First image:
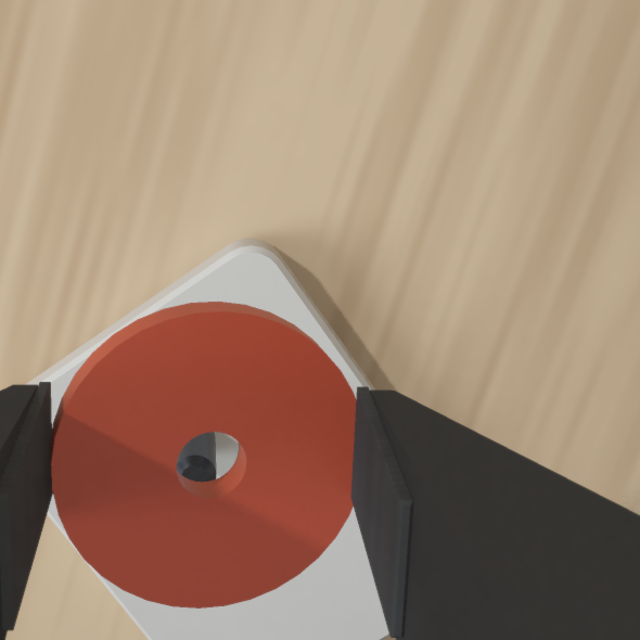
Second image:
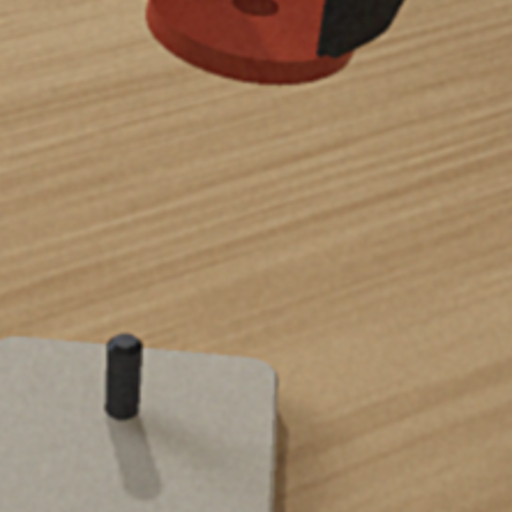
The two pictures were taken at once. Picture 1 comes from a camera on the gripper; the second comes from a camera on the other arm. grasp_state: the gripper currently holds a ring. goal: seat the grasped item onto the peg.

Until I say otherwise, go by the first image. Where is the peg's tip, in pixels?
[194, 478]

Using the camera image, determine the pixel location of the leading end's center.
[204, 450]

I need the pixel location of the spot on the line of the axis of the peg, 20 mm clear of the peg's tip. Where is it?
[194, 533]

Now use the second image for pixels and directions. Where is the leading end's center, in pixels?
[249, 29]

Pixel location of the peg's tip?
[125, 339]

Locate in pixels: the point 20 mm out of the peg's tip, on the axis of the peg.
[129, 248]

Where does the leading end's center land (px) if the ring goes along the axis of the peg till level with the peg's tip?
[220, 287]

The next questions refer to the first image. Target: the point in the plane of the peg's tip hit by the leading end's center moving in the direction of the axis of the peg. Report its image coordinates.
[204, 322]

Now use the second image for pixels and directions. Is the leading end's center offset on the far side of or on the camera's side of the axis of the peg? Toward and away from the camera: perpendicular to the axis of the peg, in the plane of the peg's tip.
far side

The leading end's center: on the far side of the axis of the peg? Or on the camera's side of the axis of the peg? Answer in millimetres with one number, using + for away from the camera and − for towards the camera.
+20

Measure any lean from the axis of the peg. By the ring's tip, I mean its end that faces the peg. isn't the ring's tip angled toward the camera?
no

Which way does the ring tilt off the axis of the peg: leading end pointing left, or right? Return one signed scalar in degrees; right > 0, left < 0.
-8

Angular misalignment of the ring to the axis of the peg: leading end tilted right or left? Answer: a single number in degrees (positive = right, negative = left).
-8
